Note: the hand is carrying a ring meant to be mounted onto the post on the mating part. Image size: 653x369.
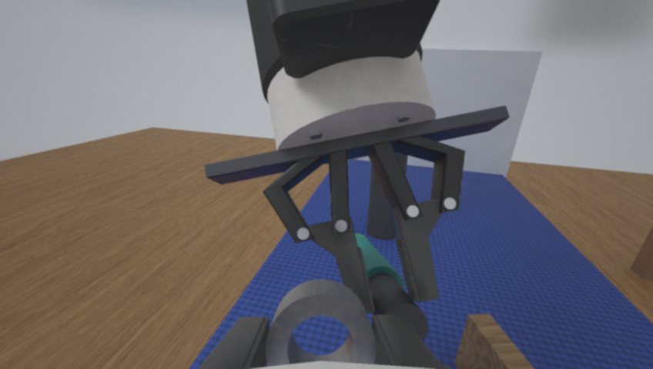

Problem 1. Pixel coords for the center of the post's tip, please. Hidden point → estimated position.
(404, 327)
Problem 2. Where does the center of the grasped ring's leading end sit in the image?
(320, 326)
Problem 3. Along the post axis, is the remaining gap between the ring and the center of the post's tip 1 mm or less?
no
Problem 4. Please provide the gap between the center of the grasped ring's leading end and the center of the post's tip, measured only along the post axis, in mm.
9.7
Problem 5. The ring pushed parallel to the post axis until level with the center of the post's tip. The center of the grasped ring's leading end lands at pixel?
(320, 312)
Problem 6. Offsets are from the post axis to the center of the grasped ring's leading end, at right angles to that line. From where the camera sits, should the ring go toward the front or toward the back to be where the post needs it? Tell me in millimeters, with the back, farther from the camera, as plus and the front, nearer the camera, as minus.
+14.3 mm
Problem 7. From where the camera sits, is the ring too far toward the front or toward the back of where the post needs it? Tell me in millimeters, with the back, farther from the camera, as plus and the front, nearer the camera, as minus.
-14.3 mm
